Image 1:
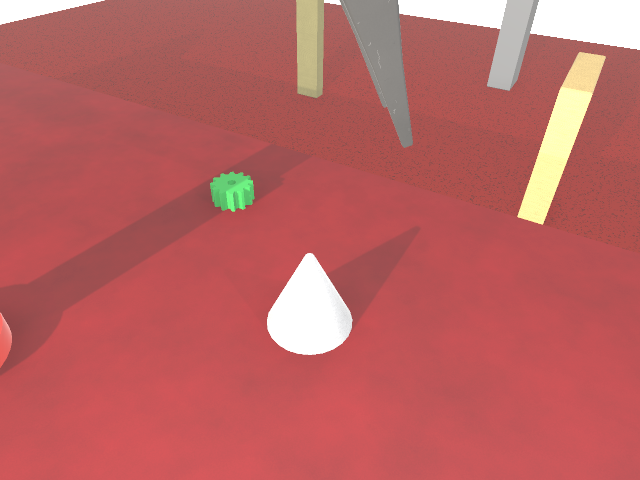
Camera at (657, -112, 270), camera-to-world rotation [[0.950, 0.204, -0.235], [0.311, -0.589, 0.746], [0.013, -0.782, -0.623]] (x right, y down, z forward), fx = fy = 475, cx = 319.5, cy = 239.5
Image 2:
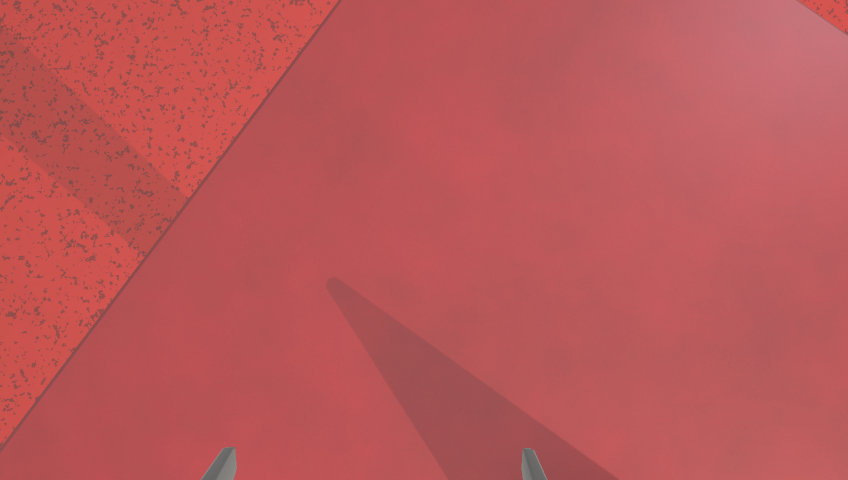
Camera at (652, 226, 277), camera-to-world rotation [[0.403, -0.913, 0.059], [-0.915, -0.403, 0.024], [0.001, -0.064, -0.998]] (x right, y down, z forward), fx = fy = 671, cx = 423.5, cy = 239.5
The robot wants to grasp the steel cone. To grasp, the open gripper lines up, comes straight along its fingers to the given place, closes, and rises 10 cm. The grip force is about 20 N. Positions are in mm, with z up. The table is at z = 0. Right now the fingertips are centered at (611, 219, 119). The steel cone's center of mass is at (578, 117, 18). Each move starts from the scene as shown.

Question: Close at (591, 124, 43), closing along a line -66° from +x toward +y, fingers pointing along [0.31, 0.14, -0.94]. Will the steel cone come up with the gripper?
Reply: No.

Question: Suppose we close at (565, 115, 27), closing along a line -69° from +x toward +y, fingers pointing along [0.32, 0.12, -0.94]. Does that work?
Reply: No.

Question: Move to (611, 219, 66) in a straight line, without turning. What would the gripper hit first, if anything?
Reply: Nothing

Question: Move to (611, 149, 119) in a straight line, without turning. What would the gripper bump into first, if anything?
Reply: Nothing
